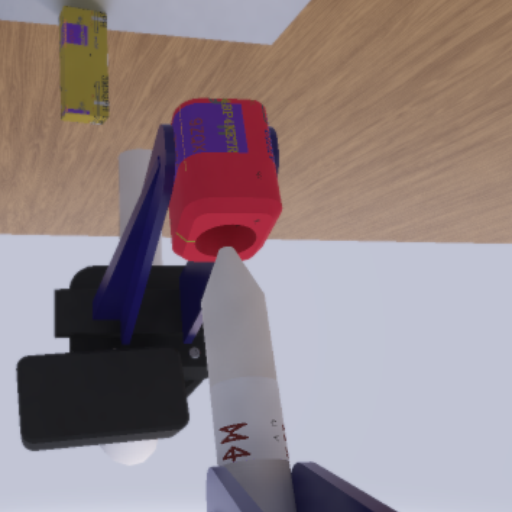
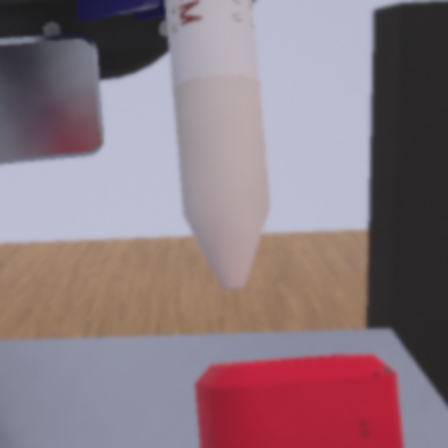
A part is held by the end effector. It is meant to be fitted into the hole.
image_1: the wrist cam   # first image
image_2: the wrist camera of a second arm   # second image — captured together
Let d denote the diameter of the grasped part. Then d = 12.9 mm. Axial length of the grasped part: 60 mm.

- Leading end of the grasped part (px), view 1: [226, 250]
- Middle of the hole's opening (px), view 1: [225, 241]
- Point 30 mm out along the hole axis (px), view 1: [240, 359]
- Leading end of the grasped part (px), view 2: [233, 288]
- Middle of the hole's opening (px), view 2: [289, 359]
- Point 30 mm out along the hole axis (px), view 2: [268, 132]
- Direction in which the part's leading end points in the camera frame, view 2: [0.08, 0.99, -0.07]
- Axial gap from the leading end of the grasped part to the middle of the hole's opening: 10.8 mm
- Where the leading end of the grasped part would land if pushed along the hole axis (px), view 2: [239, 361]
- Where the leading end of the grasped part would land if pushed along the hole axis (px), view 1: [221, 207]
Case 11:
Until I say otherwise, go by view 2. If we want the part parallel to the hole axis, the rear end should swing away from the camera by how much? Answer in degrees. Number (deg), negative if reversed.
0
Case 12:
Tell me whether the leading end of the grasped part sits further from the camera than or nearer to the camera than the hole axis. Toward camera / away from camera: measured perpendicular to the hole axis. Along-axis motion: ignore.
Further
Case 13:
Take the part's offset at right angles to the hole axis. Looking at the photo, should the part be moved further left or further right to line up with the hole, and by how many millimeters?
Further right, 6.7 mm
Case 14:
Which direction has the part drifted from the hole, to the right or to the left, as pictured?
It has drifted to the left.
